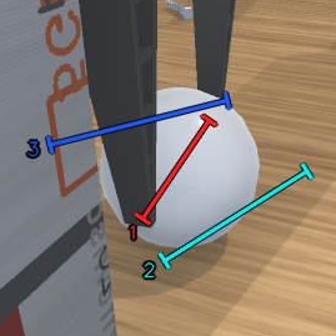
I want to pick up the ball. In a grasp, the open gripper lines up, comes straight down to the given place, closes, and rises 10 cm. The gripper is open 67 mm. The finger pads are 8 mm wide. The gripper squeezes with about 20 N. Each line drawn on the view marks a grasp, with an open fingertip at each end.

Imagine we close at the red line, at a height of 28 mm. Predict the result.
It's held firmly, and lifts cleanly.
